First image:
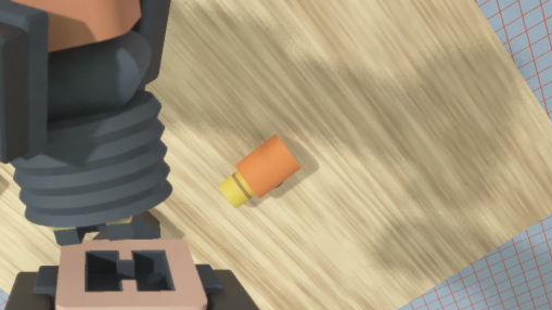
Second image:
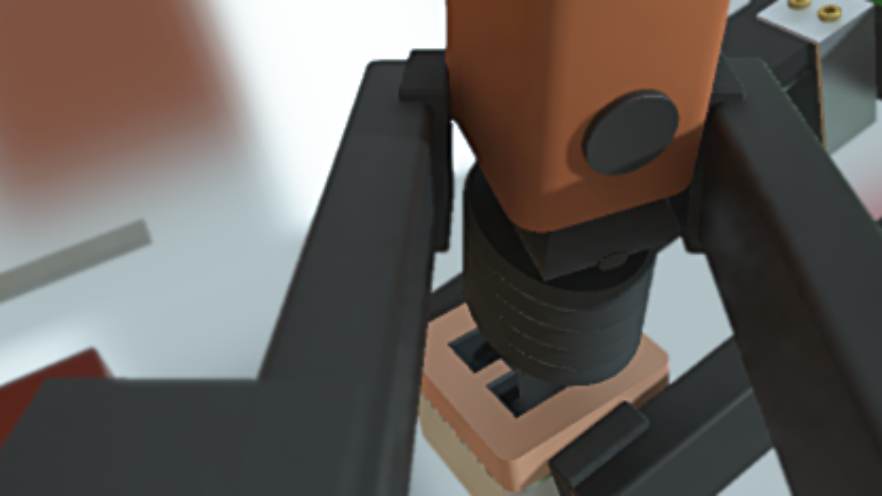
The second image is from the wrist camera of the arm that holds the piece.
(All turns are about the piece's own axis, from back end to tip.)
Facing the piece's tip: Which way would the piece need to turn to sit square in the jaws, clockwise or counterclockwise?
counterclockwise
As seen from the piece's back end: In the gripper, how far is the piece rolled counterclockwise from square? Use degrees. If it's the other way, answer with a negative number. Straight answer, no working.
+22.6
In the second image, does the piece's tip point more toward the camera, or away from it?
away
